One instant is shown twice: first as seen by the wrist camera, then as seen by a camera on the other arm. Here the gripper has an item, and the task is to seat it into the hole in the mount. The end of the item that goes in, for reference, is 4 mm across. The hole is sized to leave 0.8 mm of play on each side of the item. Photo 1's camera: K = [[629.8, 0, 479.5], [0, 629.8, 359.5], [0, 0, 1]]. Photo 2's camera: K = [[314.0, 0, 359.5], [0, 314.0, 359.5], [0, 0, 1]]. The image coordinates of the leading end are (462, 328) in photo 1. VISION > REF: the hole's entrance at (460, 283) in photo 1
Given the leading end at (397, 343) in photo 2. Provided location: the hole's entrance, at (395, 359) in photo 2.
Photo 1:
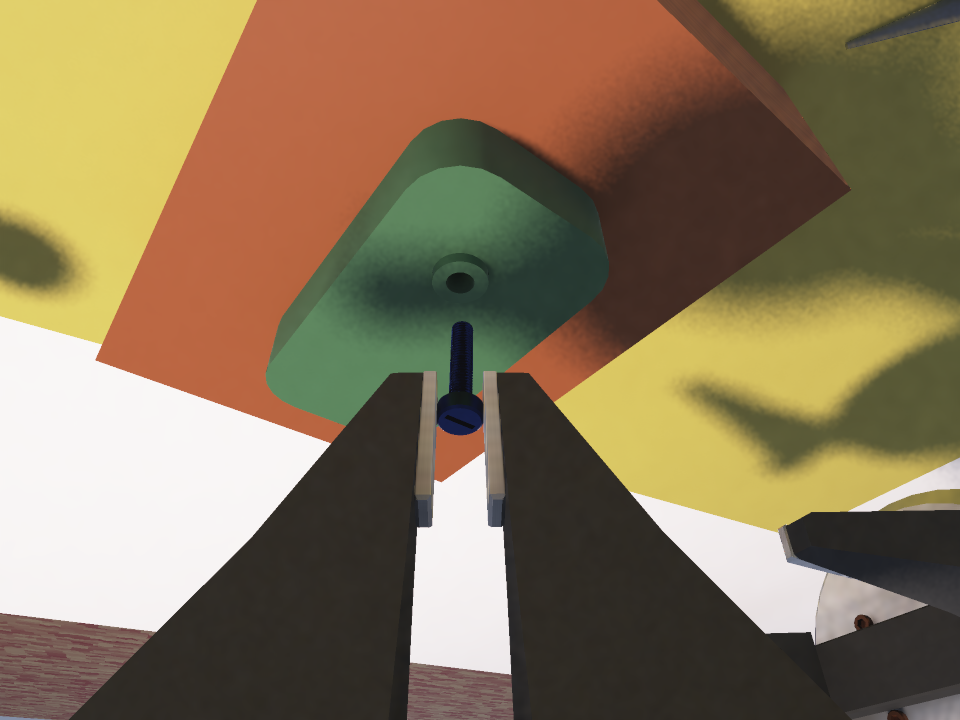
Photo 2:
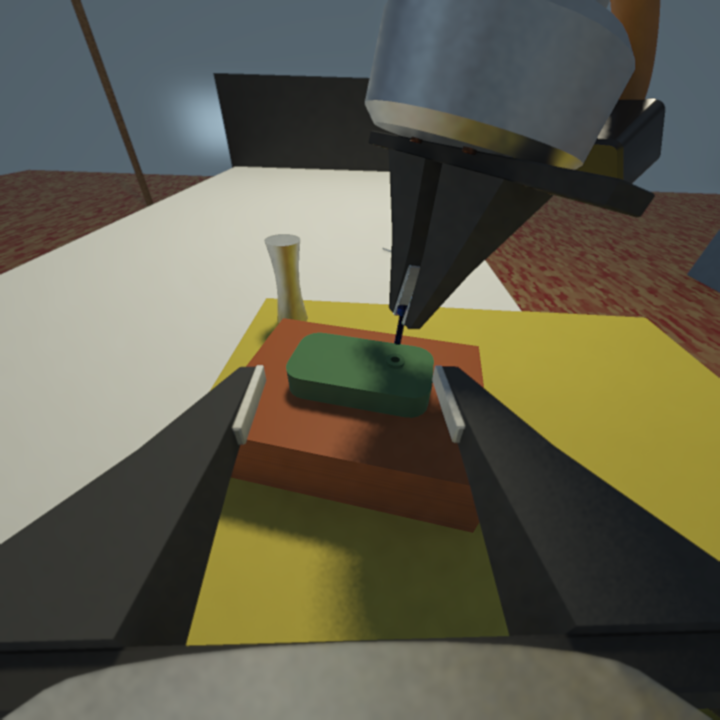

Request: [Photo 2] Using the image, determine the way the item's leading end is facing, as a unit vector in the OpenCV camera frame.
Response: [-0.09, 0.80, 0.60]
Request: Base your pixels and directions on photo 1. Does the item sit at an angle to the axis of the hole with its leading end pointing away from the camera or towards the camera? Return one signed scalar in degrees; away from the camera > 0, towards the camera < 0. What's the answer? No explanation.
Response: +4
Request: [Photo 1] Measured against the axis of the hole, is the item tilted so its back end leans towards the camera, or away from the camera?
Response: Towards
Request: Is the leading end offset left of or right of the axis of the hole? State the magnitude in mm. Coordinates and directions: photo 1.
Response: Right, 0.5 mm
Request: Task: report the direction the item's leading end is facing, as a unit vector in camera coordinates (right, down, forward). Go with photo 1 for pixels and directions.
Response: [0.00, -0.71, 0.70]
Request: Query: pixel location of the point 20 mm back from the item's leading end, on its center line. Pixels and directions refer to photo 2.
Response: (403, 310)
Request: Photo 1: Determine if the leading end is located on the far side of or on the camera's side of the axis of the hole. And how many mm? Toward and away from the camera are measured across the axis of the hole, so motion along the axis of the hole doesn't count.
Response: Far side, 0.3 mm
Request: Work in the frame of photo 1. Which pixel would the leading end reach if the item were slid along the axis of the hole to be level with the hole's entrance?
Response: (462, 284)
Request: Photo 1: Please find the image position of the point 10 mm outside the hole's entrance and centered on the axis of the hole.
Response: (459, 320)
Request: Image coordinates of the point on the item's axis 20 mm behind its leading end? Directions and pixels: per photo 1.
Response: (460, 412)
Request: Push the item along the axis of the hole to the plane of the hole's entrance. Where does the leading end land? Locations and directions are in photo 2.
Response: (395, 360)
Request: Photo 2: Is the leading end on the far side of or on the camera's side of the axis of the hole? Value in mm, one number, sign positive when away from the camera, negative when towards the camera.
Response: -0.5
